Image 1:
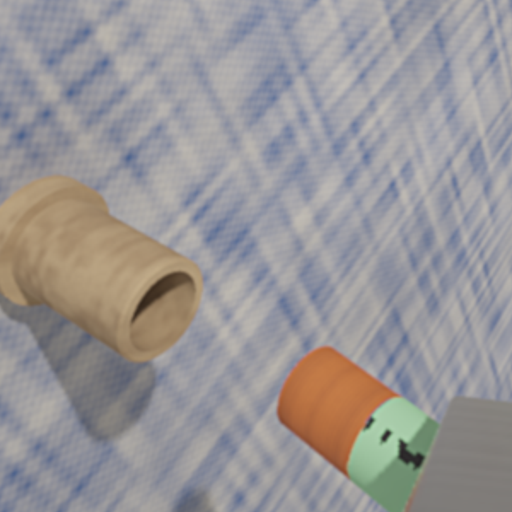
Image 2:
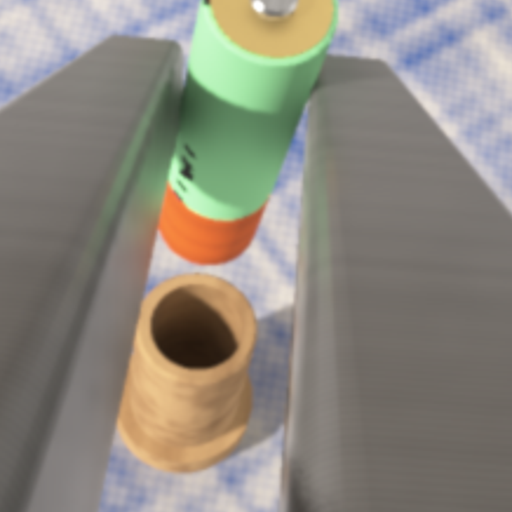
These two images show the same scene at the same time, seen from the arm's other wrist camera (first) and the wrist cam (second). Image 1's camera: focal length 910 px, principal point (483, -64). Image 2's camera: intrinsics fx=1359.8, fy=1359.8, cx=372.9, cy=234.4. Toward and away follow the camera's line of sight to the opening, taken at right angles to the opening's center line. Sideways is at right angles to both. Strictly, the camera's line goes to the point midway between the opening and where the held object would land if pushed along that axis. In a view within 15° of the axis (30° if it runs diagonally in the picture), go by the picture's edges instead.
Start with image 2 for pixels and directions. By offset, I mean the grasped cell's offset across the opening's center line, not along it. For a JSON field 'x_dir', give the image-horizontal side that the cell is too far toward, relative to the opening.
left

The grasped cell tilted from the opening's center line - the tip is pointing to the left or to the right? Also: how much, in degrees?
Left, 3 deg

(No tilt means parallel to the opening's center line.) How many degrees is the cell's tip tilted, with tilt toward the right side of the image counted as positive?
-3°

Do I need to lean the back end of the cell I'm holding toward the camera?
No.

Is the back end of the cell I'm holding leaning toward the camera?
Yes.

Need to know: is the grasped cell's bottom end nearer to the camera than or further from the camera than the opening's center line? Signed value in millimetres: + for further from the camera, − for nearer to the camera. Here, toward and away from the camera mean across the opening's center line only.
1.1

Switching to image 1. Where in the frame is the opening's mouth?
(163, 310)

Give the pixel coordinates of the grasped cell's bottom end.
(306, 384)

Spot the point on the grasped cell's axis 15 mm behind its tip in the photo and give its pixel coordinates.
(392, 450)

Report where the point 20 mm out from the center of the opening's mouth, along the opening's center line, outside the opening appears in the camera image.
(266, 373)

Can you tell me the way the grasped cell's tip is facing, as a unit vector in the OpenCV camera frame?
[-0.79, -0.24, 0.57]

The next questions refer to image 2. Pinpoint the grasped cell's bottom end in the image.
(207, 220)

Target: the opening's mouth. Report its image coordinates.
(197, 326)

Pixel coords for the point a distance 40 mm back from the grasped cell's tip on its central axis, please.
(264, 29)

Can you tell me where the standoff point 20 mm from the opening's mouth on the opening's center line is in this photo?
(210, 254)

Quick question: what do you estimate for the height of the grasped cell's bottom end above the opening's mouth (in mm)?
25.8 mm

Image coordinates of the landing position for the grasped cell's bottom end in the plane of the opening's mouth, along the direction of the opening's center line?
(190, 317)

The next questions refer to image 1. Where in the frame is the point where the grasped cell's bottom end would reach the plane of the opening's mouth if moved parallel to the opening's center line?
(171, 302)

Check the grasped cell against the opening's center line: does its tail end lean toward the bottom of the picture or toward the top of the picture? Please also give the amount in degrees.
Down, 5 deg

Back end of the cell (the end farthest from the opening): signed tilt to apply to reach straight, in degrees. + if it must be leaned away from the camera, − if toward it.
2°

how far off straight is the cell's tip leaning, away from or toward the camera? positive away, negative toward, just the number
+2°
